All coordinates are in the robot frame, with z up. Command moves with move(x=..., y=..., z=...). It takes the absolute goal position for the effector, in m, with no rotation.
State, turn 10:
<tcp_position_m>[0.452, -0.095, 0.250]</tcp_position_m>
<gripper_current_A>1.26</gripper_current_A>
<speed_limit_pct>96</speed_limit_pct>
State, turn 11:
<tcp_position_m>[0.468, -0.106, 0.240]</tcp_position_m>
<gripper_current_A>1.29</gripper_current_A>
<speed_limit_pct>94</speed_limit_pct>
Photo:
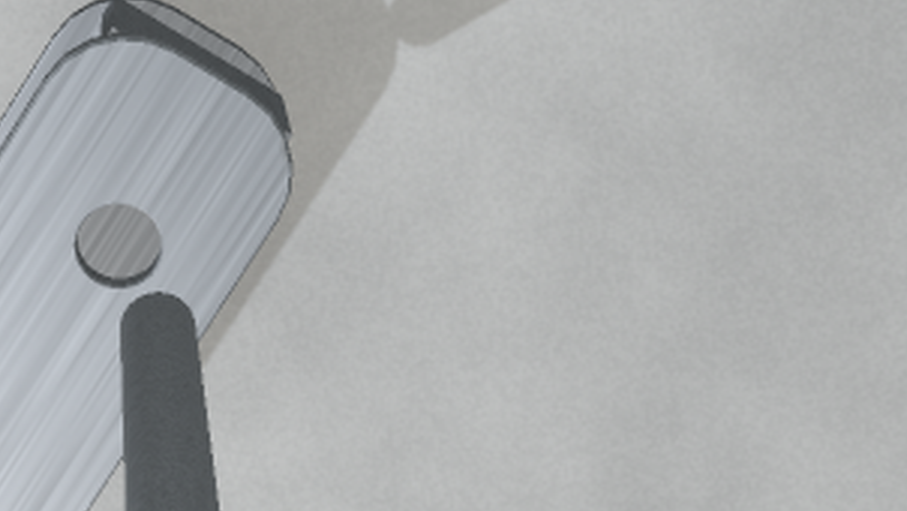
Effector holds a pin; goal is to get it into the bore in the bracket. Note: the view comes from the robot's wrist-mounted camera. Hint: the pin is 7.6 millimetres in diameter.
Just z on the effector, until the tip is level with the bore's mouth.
move(x=0.468, y=-0.106, z=0.220)

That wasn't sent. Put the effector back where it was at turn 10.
move(x=0.452, y=-0.095, z=0.250)
